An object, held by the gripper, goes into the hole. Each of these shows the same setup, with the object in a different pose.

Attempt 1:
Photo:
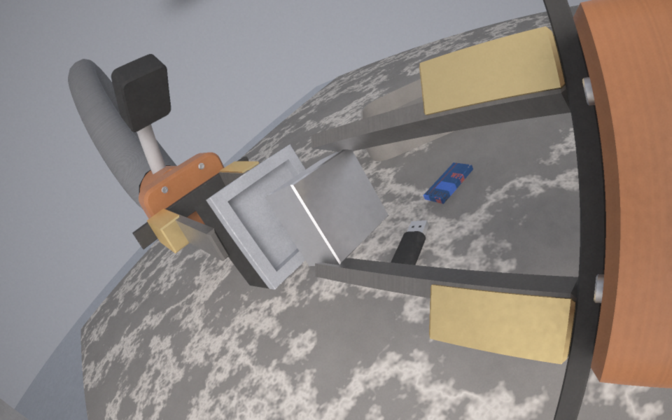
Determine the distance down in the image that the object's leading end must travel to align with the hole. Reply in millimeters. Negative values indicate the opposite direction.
-3
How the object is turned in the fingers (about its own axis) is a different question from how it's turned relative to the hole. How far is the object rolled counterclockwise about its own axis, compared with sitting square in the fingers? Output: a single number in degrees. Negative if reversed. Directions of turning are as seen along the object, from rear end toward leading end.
30
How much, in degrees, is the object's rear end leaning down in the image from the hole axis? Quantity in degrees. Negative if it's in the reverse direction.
-1
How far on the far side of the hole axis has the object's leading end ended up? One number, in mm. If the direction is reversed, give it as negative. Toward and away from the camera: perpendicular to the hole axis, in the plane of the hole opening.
1
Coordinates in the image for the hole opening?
(282, 213)
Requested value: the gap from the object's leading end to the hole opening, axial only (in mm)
24

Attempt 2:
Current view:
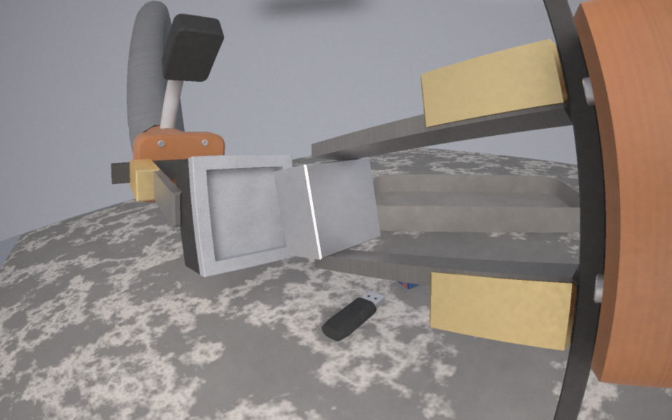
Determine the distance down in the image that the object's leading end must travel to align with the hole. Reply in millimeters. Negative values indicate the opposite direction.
2
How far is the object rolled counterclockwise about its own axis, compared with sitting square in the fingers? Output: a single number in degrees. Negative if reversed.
10
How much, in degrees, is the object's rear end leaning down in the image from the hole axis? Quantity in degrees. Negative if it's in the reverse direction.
-2
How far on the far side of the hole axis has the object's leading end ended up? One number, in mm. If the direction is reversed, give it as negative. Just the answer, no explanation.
15
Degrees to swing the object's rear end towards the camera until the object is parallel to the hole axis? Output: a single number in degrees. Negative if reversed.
0
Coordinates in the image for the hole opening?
(250, 211)
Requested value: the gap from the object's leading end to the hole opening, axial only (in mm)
25

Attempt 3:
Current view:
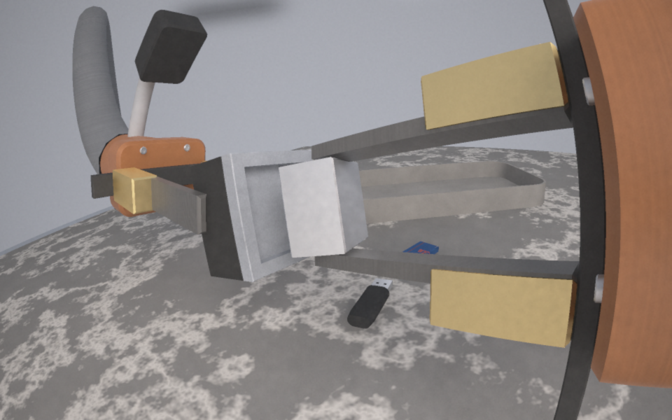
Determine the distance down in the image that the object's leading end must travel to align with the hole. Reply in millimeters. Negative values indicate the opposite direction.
-1
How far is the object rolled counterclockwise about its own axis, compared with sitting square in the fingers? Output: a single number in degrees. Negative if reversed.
5
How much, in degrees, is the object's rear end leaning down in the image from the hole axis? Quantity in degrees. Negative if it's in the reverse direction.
-2
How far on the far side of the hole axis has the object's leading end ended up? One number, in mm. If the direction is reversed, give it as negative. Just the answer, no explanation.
-5
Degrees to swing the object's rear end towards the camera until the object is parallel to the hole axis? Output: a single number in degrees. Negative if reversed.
15
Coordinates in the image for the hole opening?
(285, 208)
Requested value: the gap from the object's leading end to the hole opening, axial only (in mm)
14

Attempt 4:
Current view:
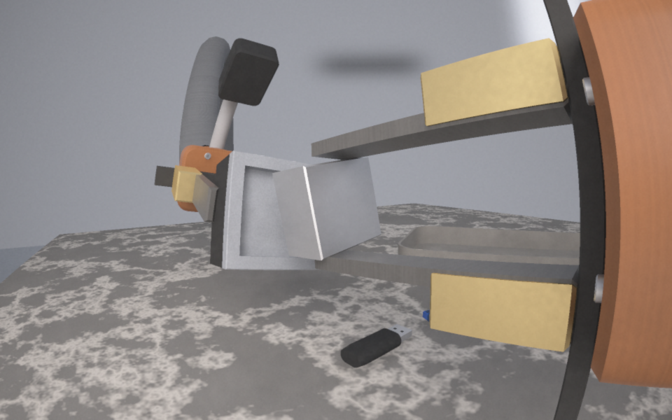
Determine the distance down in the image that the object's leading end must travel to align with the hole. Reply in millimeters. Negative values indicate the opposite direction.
1
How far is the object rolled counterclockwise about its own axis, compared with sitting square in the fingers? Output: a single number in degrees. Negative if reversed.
11
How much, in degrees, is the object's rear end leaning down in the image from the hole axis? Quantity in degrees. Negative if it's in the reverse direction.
4
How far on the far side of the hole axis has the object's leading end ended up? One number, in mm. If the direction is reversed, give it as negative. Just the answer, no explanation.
5
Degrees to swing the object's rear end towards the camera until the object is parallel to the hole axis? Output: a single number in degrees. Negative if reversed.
7
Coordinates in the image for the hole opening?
(282, 213)
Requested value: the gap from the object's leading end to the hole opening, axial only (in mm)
18

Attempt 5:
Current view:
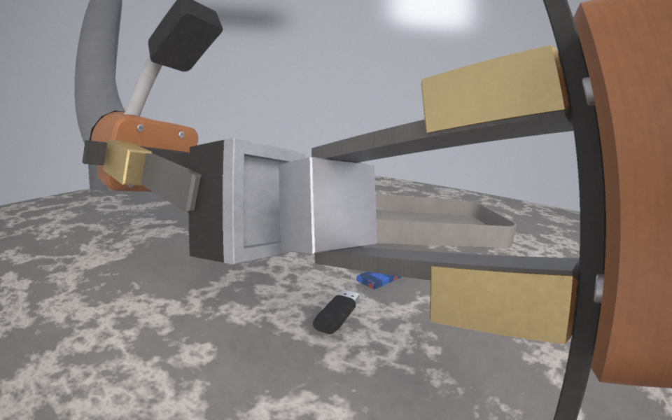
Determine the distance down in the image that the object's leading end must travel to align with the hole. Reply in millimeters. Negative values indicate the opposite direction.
-2
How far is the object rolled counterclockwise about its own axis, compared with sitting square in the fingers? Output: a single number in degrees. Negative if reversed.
0
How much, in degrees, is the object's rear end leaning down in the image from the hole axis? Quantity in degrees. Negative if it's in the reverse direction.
-2
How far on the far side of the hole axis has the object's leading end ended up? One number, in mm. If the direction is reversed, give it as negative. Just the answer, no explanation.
-2
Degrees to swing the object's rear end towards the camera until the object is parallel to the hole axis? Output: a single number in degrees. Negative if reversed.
-19
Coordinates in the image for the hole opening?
(273, 201)
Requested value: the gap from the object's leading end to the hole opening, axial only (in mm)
22

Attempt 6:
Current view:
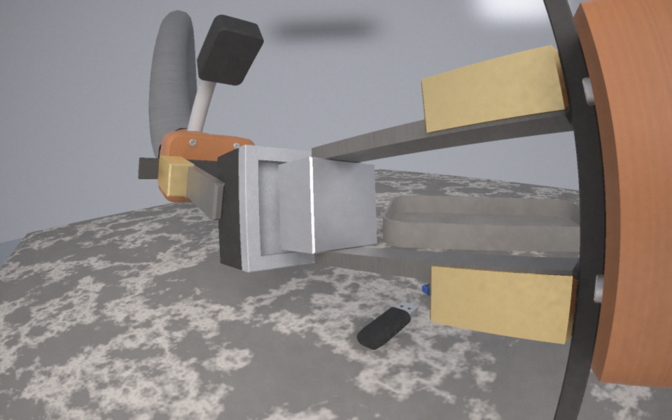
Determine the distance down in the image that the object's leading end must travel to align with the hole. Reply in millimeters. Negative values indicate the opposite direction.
0
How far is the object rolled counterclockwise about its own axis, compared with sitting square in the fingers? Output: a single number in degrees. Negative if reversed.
0
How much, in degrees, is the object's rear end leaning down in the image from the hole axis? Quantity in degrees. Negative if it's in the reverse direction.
0
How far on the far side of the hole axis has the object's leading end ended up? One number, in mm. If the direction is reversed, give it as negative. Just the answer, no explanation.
0
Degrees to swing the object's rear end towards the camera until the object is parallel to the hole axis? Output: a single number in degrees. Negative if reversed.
0
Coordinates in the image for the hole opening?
(298, 207)
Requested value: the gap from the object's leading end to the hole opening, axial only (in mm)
10

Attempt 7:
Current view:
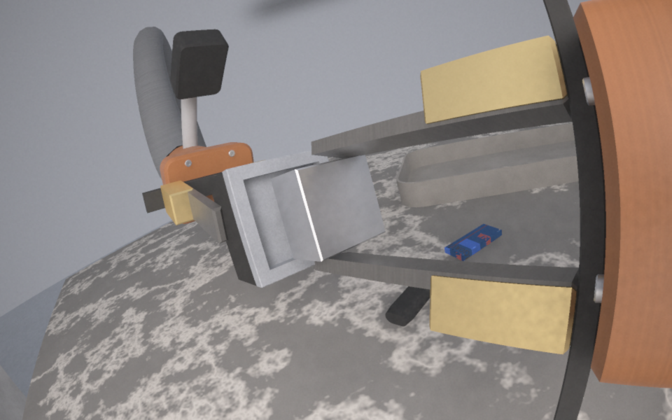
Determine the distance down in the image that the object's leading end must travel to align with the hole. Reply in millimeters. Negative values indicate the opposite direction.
1
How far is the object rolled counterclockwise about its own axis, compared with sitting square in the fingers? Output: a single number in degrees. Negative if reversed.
15
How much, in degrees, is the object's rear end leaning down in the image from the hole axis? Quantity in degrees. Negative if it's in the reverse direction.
0
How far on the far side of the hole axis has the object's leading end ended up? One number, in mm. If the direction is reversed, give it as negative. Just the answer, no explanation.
3
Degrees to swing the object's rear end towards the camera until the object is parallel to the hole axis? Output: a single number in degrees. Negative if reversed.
0
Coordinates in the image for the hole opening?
(295, 212)
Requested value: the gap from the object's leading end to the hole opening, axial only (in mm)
12

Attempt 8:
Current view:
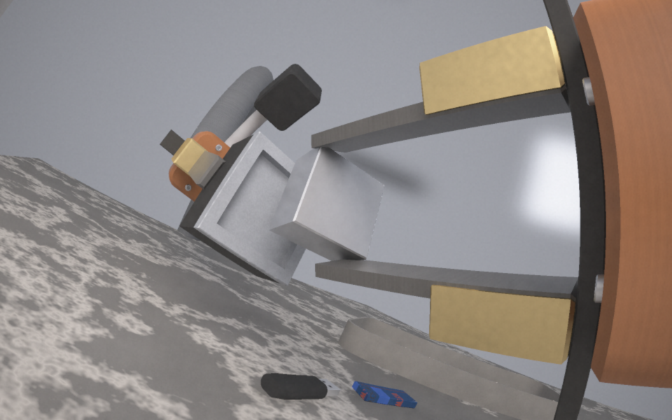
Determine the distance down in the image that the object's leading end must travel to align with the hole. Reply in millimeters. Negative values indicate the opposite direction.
-1
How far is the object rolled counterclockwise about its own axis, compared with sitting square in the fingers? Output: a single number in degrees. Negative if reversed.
-29
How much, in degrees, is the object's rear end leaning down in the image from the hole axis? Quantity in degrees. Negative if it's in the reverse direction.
-10
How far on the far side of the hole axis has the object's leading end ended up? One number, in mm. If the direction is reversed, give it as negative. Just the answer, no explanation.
8
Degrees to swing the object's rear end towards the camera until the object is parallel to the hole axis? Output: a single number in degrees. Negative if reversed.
-6
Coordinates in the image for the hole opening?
(273, 210)
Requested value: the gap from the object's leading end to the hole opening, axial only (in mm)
19
